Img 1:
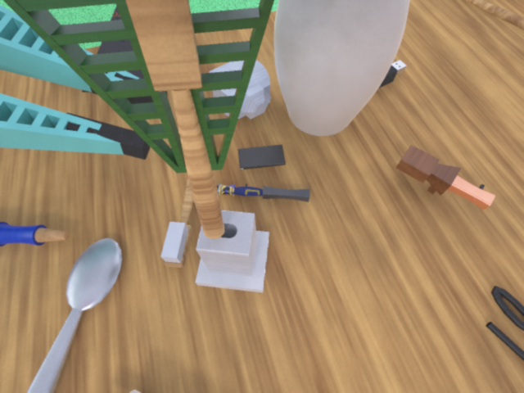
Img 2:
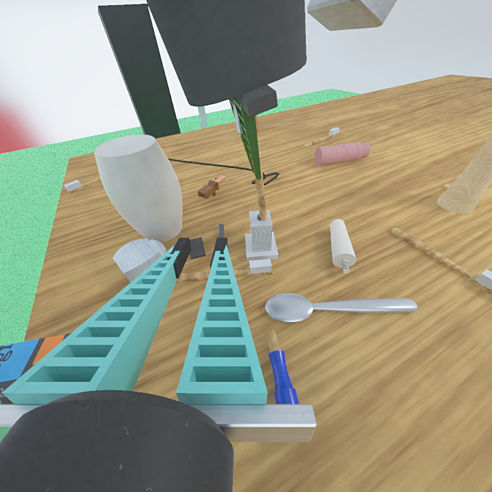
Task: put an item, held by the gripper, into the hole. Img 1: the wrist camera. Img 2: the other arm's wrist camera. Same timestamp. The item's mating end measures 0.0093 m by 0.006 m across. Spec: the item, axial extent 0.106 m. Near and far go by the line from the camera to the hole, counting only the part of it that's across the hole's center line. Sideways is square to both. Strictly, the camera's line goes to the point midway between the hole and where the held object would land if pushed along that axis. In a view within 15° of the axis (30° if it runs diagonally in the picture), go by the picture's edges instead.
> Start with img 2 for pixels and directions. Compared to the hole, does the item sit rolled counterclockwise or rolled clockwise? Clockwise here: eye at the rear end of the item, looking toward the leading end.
Counterclockwise
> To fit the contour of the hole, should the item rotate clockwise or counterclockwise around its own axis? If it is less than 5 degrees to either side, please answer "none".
Clockwise
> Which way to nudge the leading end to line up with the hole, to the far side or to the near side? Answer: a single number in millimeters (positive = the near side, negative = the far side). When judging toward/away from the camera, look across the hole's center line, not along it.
-4.2
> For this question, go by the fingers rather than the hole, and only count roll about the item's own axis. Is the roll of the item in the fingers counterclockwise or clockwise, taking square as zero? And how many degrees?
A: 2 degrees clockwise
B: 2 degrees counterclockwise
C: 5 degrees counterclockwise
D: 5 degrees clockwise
C
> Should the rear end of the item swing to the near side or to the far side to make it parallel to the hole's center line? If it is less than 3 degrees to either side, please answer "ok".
ok
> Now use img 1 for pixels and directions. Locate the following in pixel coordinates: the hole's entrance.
[226, 230]
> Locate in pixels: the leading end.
[215, 235]
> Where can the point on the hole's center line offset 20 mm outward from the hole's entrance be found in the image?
[220, 211]
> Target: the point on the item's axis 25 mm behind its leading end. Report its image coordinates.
[208, 206]
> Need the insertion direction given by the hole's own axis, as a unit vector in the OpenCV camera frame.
[0.01, 0.49, 0.87]
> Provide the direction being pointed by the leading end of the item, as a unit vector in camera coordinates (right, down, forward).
[-0.02, 0.56, 0.83]
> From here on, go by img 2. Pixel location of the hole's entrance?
[260, 217]
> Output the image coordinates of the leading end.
[263, 219]
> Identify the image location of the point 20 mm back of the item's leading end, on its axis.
[261, 202]
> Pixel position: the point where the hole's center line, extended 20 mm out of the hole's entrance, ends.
[260, 200]
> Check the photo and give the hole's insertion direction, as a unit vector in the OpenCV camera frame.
[0.06, 0.70, 0.71]
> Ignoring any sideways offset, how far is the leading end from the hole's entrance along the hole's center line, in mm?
0.3 mm
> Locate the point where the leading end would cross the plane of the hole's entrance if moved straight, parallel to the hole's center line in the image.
[263, 219]
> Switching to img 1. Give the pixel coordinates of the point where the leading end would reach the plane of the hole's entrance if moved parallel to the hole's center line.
[215, 235]
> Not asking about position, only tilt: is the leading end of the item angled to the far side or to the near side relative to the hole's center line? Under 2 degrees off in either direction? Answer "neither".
Near side
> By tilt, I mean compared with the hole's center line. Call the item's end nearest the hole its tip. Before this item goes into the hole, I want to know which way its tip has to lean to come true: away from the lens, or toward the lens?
Away from the lens
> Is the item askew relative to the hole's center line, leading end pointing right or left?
Left
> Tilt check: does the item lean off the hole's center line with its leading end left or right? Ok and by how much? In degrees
Left, 3 degrees
